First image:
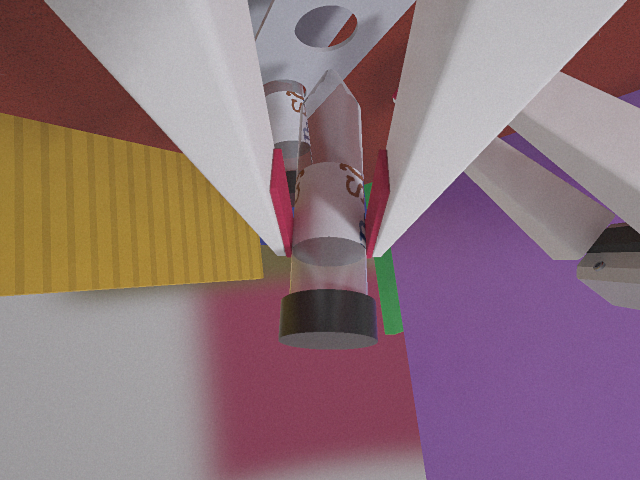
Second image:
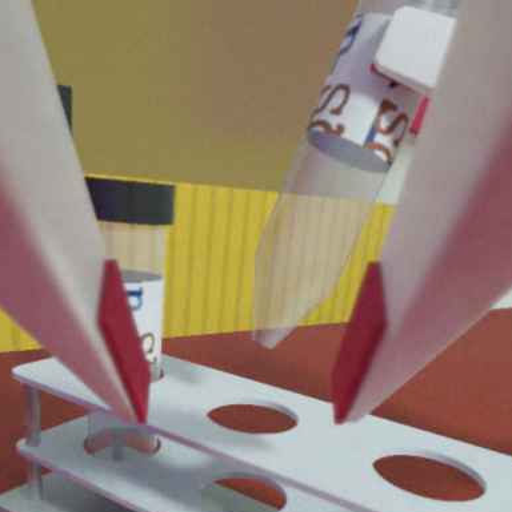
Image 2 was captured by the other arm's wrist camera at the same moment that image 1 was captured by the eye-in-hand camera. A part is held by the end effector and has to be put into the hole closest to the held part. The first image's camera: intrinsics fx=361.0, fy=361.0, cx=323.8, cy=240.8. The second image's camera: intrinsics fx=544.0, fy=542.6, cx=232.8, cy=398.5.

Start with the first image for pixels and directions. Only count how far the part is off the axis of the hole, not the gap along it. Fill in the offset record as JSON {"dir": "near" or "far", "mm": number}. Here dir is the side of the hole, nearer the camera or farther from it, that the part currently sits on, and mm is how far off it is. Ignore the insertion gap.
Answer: {"dir": "near", "mm": 0.6}
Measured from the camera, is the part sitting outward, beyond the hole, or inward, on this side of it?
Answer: Inward
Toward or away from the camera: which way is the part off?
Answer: Toward the camera
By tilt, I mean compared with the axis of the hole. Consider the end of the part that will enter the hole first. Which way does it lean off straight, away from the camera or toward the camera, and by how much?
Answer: Away from the camera, 18.1°
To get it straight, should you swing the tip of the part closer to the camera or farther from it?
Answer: closer
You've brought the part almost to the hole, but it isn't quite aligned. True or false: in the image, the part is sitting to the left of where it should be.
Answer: True
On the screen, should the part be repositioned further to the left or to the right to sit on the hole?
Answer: It should be repositioned further to the right.
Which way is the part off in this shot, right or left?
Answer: It's off to the left.
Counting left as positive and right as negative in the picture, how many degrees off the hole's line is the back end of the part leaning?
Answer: 6.0°
